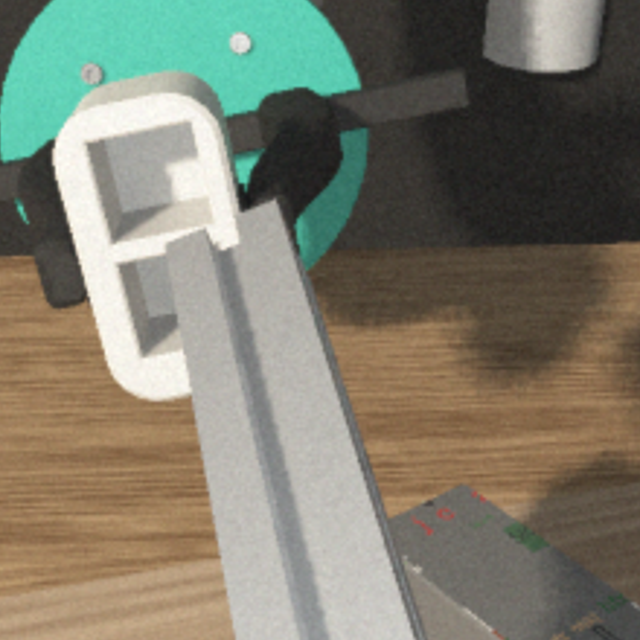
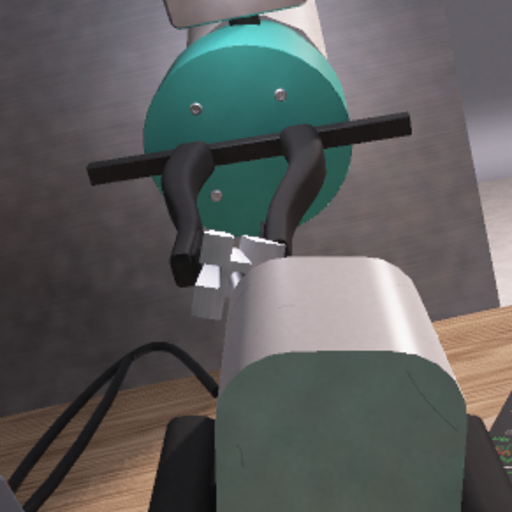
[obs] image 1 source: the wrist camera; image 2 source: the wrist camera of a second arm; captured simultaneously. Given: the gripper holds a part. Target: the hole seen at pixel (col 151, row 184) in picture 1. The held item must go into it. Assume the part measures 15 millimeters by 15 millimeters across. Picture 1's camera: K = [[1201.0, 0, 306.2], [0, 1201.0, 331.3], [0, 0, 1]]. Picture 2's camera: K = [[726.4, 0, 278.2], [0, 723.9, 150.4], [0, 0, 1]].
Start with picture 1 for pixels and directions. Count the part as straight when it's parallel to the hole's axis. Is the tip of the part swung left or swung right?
It's swung left.

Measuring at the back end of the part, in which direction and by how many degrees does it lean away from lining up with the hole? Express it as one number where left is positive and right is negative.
-7.8°

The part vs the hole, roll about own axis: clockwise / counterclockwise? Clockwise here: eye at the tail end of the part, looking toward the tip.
counterclockwise

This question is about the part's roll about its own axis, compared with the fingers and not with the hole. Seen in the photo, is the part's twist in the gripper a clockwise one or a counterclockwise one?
It's a counterclockwise twist.

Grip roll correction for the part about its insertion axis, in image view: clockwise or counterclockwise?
clockwise

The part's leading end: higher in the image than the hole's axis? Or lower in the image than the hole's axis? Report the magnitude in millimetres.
3.2 mm lower

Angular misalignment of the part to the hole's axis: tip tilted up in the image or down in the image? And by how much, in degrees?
19.7° up

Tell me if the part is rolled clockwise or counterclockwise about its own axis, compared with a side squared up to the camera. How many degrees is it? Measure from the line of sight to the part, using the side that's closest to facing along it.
8.8° counterclockwise

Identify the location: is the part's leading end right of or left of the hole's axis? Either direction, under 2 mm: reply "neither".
right

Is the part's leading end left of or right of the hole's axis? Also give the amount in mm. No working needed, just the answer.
13.1 mm right
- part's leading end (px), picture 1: x=240, y=264
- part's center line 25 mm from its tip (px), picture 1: x=274, y=396
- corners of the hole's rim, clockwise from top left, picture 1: x=85, y=143, x=191, y=122, x=214, y=224, x=112, y=245
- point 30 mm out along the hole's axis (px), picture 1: x=137, y=238
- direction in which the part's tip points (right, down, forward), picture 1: [-0.19, -0.64, 0.75]
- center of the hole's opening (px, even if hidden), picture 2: x=317, y=341
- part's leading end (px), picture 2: x=238, y=280
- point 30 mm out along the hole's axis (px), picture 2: x=307, y=254
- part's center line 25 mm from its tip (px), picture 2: x=235, y=271
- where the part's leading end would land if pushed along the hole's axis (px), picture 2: x=228, y=378
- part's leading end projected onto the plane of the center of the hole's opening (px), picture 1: x=238, y=204
